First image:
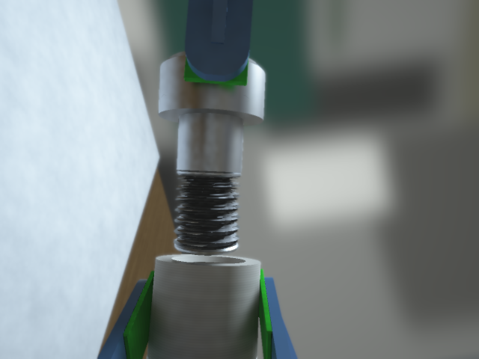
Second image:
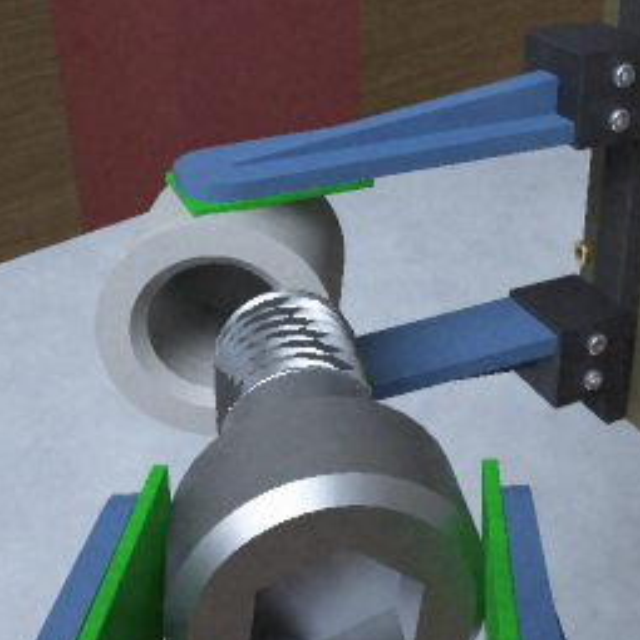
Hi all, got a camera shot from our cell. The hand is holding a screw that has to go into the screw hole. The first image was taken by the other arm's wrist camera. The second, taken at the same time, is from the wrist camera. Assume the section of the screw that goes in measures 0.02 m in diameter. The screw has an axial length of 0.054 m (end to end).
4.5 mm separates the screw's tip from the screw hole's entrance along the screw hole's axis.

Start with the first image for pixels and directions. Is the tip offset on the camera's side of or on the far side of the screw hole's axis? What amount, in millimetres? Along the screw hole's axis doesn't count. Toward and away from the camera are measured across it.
10 mm to the camera's side
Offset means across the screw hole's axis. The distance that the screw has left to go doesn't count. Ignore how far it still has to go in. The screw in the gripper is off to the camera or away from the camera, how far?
To the camera, 10 mm.
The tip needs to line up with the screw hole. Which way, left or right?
Right
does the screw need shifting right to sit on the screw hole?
yes
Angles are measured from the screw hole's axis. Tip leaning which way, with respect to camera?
Away from the camera.
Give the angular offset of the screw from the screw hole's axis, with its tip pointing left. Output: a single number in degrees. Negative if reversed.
-1.3
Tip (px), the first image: (206, 247)
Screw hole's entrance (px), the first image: (209, 259)
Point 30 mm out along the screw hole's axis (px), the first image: (214, 171)
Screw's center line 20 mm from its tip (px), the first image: (209, 181)
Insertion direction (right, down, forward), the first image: [-0.05, 0.99, -0.16]
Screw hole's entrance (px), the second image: (216, 333)
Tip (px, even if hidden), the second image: (285, 349)
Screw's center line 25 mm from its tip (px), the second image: (303, 449)
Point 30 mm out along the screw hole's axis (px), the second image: (174, 453)
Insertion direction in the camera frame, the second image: [-0.06, -0.32, 0.94]
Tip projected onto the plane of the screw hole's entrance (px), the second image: (288, 334)
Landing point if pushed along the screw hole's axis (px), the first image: (205, 262)
